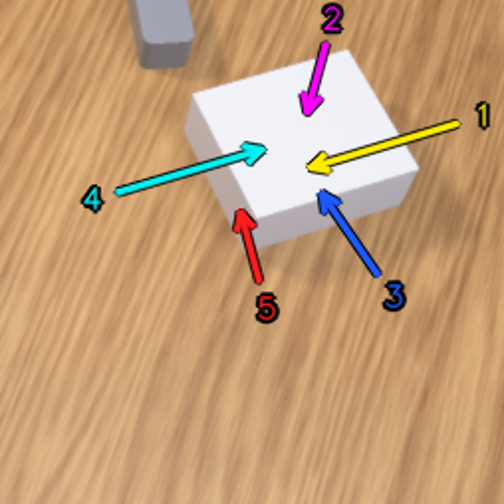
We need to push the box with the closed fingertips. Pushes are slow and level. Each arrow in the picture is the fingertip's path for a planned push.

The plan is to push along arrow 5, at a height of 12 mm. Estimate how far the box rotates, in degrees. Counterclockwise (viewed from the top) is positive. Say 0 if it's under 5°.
-12
